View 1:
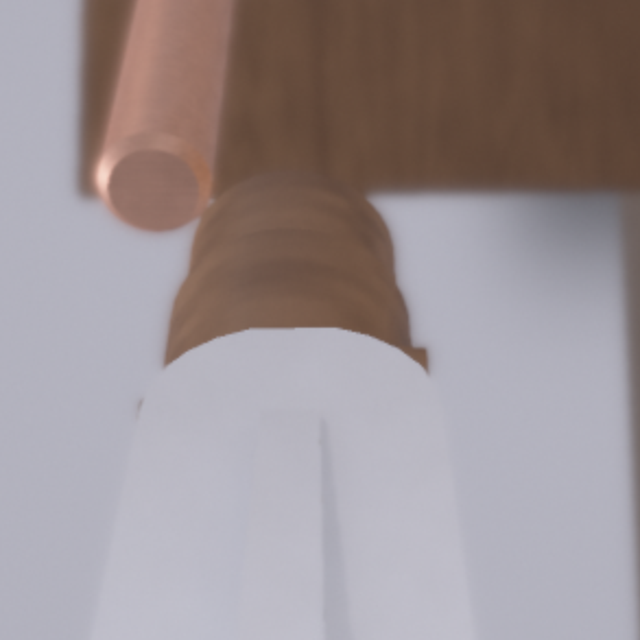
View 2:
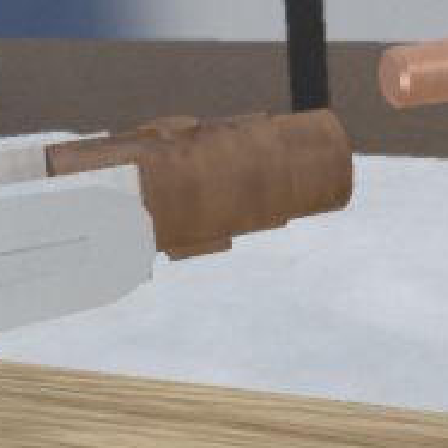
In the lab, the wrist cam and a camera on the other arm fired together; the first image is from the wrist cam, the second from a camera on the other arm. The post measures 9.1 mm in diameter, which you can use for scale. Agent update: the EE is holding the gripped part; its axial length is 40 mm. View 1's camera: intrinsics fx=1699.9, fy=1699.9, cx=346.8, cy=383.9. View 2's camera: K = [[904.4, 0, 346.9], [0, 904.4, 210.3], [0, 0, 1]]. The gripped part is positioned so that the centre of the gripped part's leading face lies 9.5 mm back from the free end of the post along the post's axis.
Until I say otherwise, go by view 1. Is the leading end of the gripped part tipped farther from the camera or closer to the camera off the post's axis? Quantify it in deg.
0°
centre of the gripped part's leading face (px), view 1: (293, 258)
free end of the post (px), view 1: (153, 189)
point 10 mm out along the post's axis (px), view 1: (141, 257)
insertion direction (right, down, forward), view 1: [-0.01, -0.59, 0.81]
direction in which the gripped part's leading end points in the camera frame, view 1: [-0.01, -0.59, 0.81]
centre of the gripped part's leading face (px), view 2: (333, 159)
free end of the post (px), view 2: (389, 78)
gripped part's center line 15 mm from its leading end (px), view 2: (236, 176)
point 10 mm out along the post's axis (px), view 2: (327, 87)
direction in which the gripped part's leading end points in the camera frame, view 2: [0.91, -0.18, 0.37]
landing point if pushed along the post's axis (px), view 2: (390, 149)
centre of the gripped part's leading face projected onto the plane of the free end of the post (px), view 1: (295, 193)
